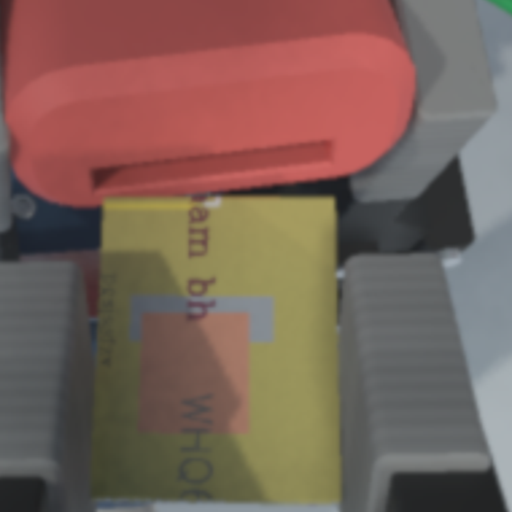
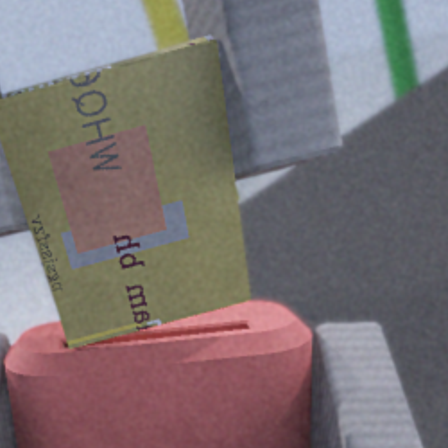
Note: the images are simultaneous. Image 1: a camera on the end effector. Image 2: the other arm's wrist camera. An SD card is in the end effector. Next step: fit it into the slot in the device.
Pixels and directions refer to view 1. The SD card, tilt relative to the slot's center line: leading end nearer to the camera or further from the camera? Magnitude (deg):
16 degrees nearer
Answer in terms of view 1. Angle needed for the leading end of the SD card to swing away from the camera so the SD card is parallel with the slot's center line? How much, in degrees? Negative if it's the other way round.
16
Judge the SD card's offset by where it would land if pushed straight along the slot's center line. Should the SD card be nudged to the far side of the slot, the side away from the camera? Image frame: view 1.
No
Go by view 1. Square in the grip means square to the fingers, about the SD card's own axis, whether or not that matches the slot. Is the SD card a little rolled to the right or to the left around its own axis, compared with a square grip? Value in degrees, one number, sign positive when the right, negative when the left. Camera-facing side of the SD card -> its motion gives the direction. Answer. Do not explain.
0
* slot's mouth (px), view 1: (212, 167)
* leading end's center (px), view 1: (218, 200)
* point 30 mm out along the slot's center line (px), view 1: (262, 406)
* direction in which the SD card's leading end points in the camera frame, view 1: [0.03, -0.95, 0.32]
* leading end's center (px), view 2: (158, 321)
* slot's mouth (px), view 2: (156, 333)
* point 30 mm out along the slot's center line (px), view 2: (138, 92)
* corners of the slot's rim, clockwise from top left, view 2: (62, 340), (246, 320), (252, 327), (62, 347)
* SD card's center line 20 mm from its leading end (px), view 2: (125, 177)
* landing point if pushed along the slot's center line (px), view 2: (160, 339)
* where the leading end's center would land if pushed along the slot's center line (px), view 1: (215, 184)
